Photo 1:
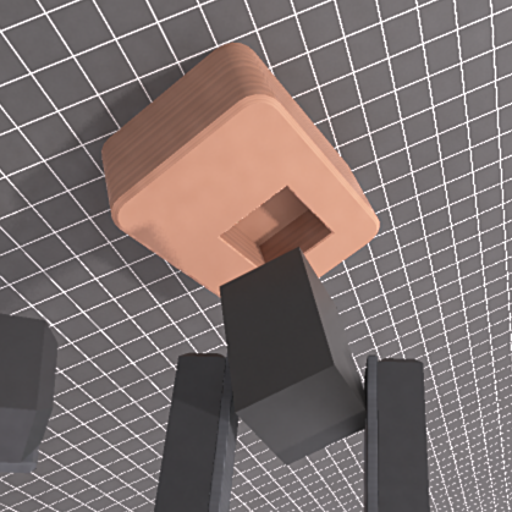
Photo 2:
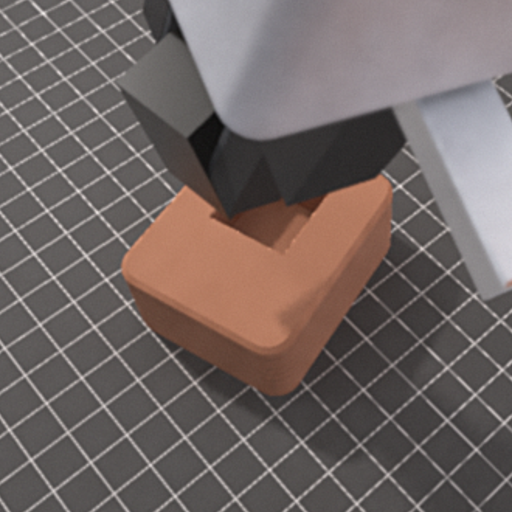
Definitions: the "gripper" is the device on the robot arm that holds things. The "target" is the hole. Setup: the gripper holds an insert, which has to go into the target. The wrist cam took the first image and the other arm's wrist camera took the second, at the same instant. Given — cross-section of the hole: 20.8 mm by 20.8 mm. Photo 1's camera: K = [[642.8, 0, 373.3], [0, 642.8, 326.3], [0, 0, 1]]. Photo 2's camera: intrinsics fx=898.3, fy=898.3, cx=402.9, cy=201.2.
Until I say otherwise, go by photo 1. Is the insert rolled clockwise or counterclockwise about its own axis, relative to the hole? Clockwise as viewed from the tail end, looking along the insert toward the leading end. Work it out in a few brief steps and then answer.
Across its leading end, its midline runs from (241, 315) to (318, 277)
Matched to the hole, that would run from (246, 319) to (314, 272)
So it's rolled about 11° clockwise
=> clockwise
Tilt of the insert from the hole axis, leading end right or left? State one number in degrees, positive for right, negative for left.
4
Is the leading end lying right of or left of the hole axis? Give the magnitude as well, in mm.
left, 4.7 mm
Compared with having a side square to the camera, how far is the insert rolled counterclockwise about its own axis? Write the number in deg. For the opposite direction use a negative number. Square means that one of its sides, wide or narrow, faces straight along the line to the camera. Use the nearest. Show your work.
Across its leading end, its midline runs from (241, 315) to (318, 277)
Square to the camera, that would run from (236, 306) to (321, 286)
So it's rolled about 17° counterclockwise
=> 17
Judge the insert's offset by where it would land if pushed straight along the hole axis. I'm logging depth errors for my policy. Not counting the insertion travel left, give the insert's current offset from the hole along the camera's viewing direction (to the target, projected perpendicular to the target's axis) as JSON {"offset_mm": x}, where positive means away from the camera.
{"offset_mm": -10.7}
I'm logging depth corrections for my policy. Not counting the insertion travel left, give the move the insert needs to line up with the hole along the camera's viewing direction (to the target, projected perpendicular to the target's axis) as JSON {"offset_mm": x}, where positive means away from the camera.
{"offset_mm": 10.7}
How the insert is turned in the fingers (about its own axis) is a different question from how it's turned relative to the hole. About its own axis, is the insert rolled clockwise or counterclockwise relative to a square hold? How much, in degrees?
counterclockwise, 26°
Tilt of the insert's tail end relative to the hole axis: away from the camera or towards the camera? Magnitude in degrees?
towards, 9°
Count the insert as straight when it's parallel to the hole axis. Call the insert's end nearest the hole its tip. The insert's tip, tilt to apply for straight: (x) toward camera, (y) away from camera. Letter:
x
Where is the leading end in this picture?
(279, 296)
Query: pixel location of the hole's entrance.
(278, 235)
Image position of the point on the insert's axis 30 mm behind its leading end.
(304, 399)
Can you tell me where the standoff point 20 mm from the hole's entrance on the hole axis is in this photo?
(300, 289)
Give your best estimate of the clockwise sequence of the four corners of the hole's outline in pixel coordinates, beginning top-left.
(219, 237), (286, 186), (332, 233), (270, 278)
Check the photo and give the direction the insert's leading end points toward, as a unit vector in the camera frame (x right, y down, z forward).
[-0.25, -0.65, 0.72]
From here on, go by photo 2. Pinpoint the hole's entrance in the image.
(270, 204)
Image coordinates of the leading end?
(229, 165)
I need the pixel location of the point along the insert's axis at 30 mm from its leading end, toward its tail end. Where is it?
(193, 88)
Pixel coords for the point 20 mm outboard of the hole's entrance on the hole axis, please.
(263, 154)
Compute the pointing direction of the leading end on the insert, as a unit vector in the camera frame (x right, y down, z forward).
[0.04, 0.43, 0.90]
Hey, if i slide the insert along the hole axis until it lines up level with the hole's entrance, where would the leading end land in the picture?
(244, 239)
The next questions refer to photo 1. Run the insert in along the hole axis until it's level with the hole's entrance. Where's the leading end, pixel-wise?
(248, 210)
